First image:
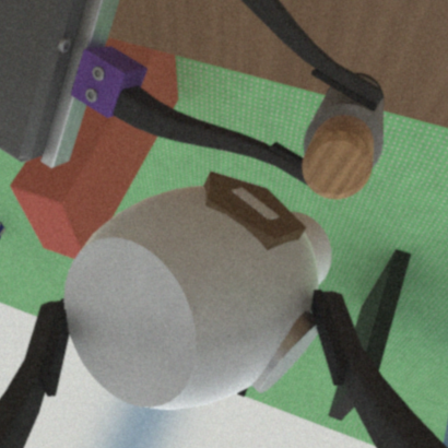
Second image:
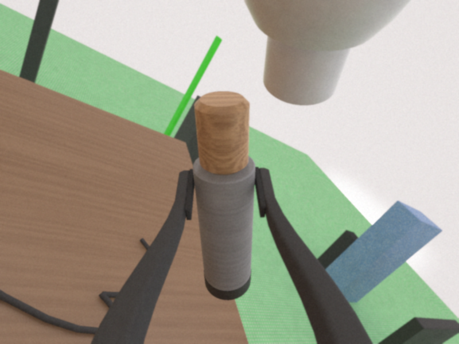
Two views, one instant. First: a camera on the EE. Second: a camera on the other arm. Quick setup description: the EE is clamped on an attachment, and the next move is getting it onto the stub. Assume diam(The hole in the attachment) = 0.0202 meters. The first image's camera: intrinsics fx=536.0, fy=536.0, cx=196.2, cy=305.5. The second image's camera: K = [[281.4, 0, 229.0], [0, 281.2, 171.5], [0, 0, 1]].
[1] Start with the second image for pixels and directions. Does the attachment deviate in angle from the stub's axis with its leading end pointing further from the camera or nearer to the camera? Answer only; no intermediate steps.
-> Further

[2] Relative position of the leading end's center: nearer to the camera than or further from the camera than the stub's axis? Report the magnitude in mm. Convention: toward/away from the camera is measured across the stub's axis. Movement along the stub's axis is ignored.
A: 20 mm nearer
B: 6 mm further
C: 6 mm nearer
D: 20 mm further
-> B

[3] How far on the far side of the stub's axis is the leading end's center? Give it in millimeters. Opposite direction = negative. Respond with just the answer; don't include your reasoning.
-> +6

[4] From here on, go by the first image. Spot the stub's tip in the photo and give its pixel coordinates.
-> [336, 168]

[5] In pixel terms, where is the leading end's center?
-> [292, 252]

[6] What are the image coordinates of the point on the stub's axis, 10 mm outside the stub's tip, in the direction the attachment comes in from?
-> [333, 178]

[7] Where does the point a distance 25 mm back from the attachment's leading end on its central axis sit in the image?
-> [250, 270]

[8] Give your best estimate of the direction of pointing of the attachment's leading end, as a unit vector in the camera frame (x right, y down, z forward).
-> [0.58, -0.27, 0.77]

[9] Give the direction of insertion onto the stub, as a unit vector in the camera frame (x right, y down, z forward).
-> [0.29, -0.49, 0.82]

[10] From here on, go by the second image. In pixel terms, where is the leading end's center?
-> [299, 81]

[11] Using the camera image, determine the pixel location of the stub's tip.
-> [221, 98]

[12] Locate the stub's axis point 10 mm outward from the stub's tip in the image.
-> [220, 68]

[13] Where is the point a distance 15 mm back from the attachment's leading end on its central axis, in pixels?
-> [309, 39]

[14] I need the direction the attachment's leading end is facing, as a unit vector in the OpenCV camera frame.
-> [0.01, 0.56, 0.83]

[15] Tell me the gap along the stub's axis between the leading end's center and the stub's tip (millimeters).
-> 5 mm

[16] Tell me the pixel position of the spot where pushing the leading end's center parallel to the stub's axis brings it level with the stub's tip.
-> [297, 93]

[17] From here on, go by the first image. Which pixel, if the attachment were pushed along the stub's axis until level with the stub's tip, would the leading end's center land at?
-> [294, 246]

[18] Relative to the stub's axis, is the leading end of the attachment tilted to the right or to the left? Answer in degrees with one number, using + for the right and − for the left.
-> +20

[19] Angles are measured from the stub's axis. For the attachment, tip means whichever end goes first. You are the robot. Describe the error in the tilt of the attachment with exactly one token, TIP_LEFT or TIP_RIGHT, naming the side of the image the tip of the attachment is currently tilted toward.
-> TIP_RIGHT
